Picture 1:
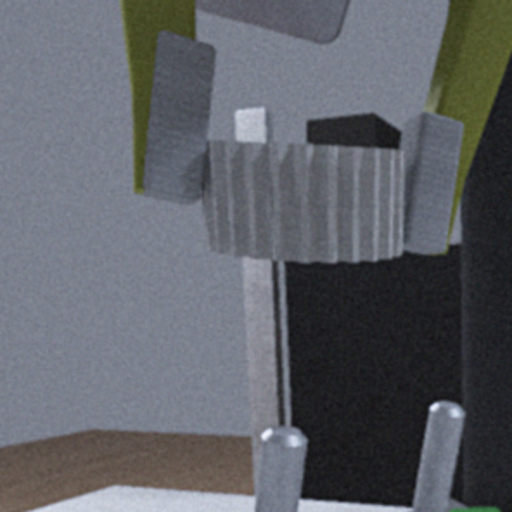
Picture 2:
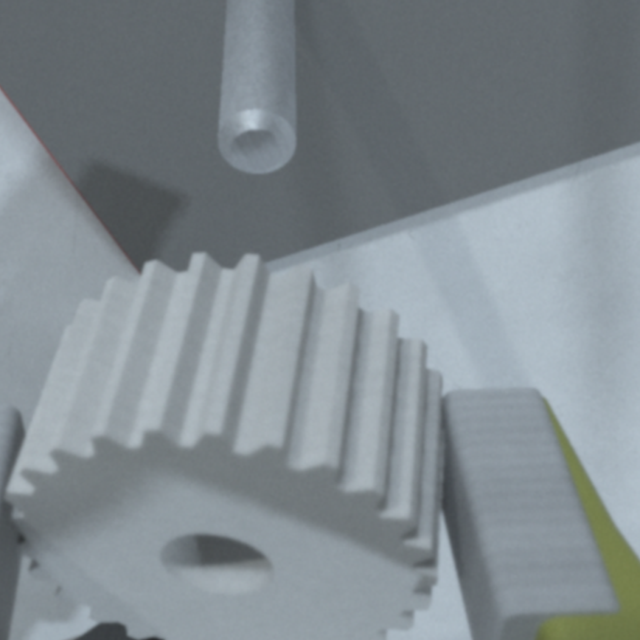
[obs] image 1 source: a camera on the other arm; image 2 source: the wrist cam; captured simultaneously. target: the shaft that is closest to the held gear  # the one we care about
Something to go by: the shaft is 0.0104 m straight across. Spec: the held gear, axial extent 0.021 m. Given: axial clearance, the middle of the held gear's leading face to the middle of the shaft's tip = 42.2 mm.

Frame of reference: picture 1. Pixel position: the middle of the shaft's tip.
(285, 431)
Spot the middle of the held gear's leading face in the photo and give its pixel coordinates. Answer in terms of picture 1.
(306, 249)
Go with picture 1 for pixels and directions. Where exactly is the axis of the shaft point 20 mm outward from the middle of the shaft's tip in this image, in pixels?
(294, 348)
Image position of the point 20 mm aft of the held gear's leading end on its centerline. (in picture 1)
(304, 150)
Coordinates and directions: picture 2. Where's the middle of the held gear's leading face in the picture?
(250, 397)
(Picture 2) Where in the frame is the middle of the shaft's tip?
(256, 150)
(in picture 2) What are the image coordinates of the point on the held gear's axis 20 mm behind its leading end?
(218, 556)
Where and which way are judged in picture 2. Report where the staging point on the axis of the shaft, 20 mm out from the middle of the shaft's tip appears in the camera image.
(254, 254)
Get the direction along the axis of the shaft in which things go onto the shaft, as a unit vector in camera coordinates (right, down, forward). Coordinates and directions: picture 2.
[0.01, -0.79, 0.62]
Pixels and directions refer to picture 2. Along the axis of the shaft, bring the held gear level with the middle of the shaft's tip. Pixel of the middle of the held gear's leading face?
(256, 151)
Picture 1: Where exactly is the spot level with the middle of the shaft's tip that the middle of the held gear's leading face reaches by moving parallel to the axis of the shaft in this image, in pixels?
(285, 431)
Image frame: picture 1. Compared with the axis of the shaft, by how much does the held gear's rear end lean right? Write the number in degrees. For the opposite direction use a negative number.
-7
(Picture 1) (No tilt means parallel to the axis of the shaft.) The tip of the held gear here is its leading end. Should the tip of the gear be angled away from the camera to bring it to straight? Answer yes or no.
no
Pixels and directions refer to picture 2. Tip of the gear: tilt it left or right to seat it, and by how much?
Left by 8°
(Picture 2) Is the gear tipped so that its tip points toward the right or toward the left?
Its tip points toward the right.
